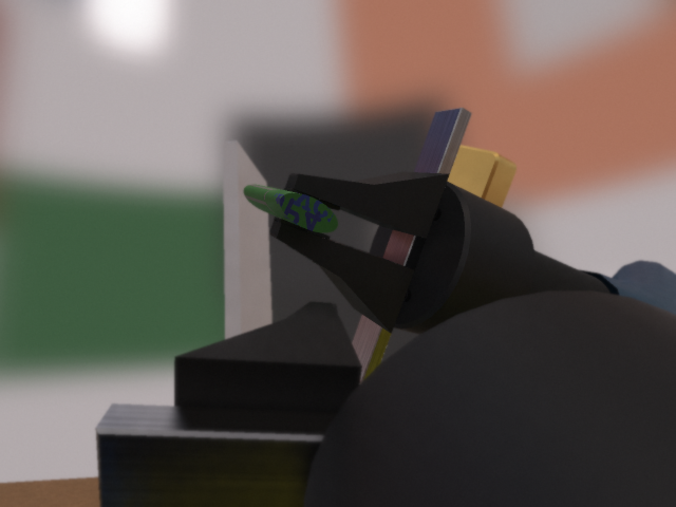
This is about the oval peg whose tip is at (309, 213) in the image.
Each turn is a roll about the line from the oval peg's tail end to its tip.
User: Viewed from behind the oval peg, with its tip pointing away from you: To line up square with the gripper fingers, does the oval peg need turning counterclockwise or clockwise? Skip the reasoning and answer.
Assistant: clockwise
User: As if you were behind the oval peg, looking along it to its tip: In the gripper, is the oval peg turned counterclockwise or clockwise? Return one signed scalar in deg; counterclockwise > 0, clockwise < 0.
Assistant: 5.8
